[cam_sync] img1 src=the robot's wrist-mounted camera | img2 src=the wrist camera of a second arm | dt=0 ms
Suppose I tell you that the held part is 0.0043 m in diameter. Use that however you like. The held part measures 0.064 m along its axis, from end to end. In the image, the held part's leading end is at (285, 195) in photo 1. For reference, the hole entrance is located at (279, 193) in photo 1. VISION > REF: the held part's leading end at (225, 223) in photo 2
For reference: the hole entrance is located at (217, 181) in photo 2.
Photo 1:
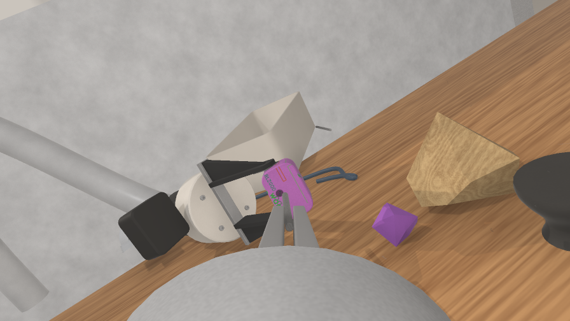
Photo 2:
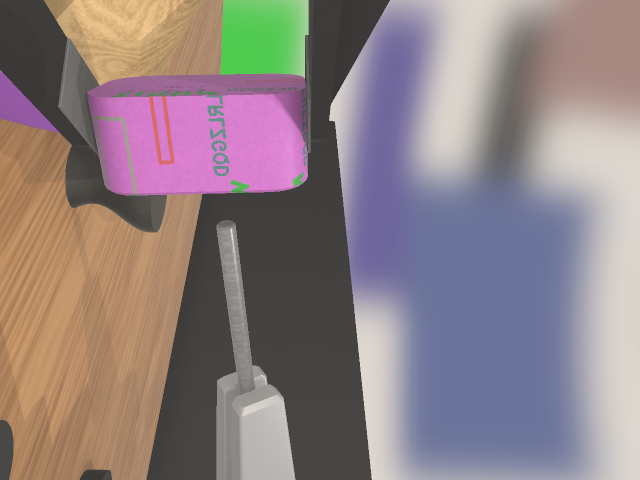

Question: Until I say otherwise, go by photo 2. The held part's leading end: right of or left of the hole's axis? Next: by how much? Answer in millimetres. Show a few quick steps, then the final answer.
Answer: Tip at (225, 223), hole at (217, 181)
Gap along the axis ≈ 11.5 mm
Pushed straight in, it lands at (220, 174)
Its miss has a component of 3.8 px right
Scale that way ≈ 4.85 px/mm
Offset = 3.8 / 4.85 = 0.8 mm
Answer: right, 0.8 mm
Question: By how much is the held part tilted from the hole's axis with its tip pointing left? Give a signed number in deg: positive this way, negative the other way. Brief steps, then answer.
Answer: Tip at (225, 223)
50 mm back along its center line: (247, 388)
If it were straight, that would be at (242, 397)
The difference has a component of 5.6 px right
At about 3.81 px/mm, that's 5.6 / 3.81 = 1.5 mm
Its back end leans asin(1.5 / 50) = 2° that way, so its tip points left
Answer: 2
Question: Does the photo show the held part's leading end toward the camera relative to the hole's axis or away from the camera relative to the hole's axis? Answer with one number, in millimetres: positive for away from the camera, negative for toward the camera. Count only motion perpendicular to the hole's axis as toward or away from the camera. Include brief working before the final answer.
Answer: Photo 2: tip at (225, 223), hole at (217, 181)
Photo 1: tip at (285, 195), hole at (279, 193)
Let g be the gap along the axis, d the offset away from photo 2's camera, and s the offset to the right in photo 2
s ≈ 0.8 mm
In photo 2 it looks 9.4 mm out along the axis: 0.95 g - 0.32 d = 9.4
In photo 1 it looks 3.8 mm across the axis (right is positive): 0.9 d - 0.43 s = 3.8
Solving: g = 11.4 mm, d = 4.6 mm
Answer: 4.6
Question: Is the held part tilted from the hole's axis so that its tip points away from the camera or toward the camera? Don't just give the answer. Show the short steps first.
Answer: Tip at (225, 223)
50 mm back along its center line: (247, 388)
If it were straight, that would be at (242, 397)
The difference has a component of 7.6 px away from the camera
At about 2.55 px/mm, that's 7.6 / 2.55 = 3.0 mm
Its back end leans asin(3.0 / 50) = 3° that way, so its tip points toward the camera
Answer: toward
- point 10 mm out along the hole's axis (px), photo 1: (279, 197)
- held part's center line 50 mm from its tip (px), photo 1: (288, 218)
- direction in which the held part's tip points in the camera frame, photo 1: [-0.05, -0.16, 0.99]
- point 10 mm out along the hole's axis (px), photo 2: (222, 226)
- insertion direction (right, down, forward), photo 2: [-0.01, -0.90, -0.43]
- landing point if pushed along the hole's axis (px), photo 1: (285, 190)
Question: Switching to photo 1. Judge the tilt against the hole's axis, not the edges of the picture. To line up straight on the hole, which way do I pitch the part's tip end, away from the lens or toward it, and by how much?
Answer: Toward the lens, 3°
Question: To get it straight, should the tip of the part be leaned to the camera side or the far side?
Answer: Lean it 3° to the camera side.
